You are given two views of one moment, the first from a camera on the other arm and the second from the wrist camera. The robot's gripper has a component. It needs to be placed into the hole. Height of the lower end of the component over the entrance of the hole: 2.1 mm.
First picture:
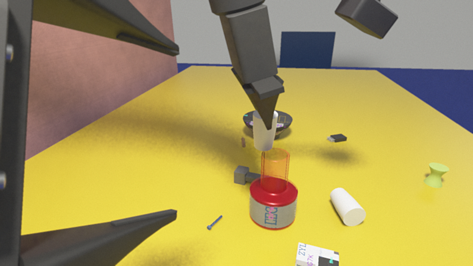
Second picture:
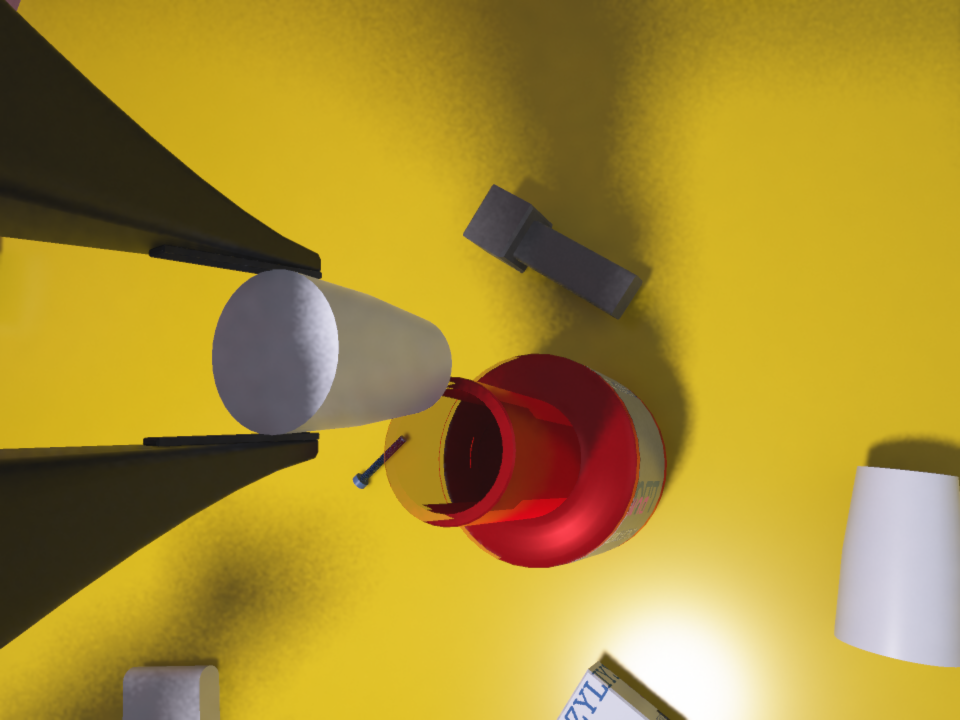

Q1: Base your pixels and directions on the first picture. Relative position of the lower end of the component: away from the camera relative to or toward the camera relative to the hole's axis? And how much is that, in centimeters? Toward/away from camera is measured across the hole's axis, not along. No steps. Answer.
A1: 1.42 cm away
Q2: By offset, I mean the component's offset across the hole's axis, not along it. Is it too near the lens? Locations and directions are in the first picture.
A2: No
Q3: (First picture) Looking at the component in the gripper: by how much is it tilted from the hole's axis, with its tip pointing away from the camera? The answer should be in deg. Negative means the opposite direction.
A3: 6
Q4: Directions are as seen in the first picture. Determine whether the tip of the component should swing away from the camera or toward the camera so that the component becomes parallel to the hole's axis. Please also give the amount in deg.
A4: 6° toward
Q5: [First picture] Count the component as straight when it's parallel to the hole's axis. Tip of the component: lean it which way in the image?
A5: Right
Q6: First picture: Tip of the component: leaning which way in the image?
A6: Left
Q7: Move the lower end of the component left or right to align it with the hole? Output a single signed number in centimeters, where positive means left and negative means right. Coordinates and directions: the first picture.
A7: -1.47
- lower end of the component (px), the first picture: [263, 145]
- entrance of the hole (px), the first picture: [275, 154]
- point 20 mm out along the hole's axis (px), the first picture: [276, 138]
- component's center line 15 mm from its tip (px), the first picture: [264, 135]
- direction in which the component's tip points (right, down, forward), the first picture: [-0.01, 0.86, 0.51]
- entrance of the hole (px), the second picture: [446, 450]
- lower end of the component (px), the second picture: [409, 365]
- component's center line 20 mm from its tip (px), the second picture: [353, 359]
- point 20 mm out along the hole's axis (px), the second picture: [394, 446]
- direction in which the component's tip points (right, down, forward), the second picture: [0.45, 0.06, 0.89]
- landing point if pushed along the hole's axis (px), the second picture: [414, 366]
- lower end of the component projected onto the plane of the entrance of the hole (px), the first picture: [263, 147]
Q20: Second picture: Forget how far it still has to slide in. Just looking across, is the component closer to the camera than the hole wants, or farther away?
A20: farther away
